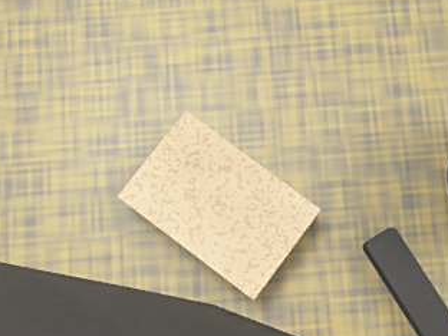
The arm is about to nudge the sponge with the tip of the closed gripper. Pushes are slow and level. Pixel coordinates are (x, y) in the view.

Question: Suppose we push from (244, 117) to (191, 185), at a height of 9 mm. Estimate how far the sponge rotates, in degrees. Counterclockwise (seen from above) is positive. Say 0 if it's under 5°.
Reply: 33

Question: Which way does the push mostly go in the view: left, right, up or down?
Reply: down
